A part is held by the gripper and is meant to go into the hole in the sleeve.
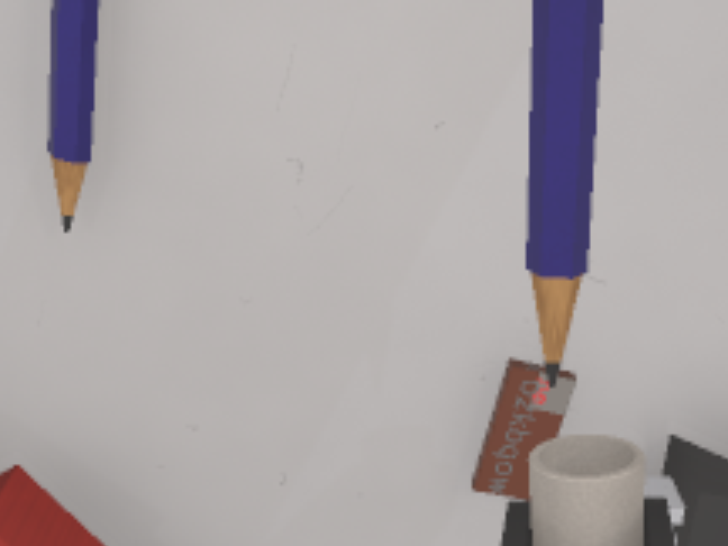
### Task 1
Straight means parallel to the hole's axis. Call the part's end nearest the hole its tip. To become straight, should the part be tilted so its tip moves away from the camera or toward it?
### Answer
It should be tilted so its tip moves toward the camera.
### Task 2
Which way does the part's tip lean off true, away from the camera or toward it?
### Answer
Away
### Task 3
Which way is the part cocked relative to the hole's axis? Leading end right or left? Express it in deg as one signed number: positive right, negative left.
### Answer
-4
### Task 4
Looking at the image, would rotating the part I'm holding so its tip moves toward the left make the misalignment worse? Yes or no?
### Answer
Yes
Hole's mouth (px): x=586, y=455
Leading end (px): x=551, y=387
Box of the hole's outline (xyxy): [538, 436, 634, 475]
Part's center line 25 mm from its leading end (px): x=558, y=227
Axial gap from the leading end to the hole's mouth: 0.0108 m
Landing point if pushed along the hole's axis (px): x=553, y=449
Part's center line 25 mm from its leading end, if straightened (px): x=546, y=225
